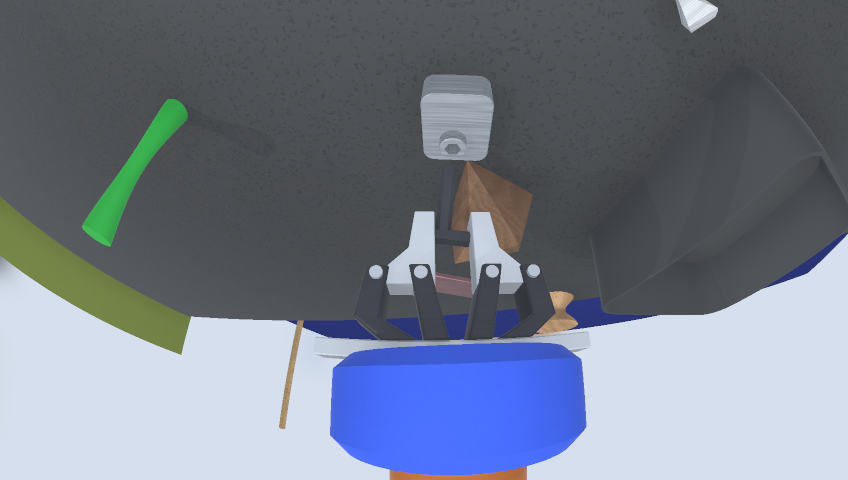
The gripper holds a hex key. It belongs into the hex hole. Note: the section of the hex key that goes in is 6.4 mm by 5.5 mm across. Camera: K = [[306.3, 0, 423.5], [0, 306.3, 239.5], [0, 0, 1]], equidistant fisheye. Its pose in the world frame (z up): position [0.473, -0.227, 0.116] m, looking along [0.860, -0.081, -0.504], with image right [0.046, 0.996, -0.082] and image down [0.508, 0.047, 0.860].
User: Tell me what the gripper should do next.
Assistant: Tilt the hex key's back end 2.7 degrees right and 16.5 degrees to the near side, pivoting on its tip. Roll it 3.4 degrees counterclockwise, as seen from its back end. Shift the hex key 1.2 mm right and 7.9 mm to the near side. Then slide it straight in.
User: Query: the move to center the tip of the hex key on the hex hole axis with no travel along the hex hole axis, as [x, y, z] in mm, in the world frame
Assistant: [-7.9, 1.2, 0.0]
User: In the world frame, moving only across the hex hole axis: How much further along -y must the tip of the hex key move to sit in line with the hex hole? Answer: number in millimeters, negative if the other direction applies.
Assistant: -1.2
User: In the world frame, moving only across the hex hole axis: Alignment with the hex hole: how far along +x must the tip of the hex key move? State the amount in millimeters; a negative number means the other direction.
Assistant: -7.9
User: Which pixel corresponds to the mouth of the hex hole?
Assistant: (452, 149)
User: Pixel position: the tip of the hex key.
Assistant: (449, 167)
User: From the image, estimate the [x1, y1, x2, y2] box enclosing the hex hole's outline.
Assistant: [445, 143, 460, 154]
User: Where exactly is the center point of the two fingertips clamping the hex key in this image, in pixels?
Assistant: (451, 220)
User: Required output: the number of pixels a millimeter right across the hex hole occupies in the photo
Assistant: 2.4
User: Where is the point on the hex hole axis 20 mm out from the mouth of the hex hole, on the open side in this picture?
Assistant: (451, 185)
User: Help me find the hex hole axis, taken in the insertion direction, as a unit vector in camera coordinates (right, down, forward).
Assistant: [0.08, -0.86, 0.50]
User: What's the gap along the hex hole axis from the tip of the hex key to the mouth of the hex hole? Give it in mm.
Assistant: 3.0 mm
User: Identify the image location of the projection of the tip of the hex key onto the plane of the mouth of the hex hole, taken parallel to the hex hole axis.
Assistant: (449, 162)
